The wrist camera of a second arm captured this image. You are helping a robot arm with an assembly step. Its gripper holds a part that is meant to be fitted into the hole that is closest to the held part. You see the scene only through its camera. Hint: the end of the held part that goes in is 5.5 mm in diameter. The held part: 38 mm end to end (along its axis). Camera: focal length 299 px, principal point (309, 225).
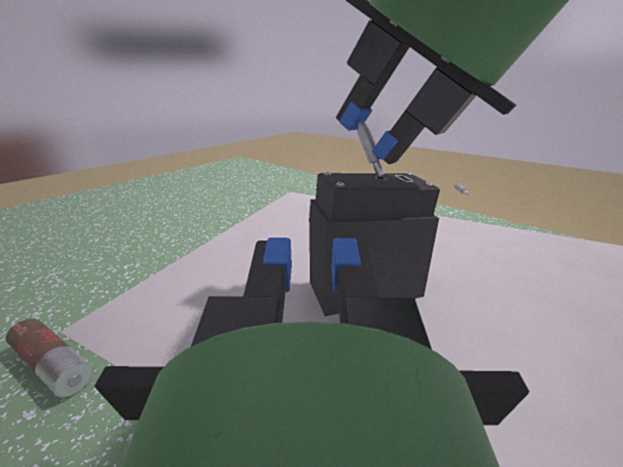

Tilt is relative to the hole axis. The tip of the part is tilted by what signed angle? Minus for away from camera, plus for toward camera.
+13°

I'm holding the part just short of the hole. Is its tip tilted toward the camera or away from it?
Toward the camera.

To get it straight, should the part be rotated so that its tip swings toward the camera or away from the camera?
Away from the camera

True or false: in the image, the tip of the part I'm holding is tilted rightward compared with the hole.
True
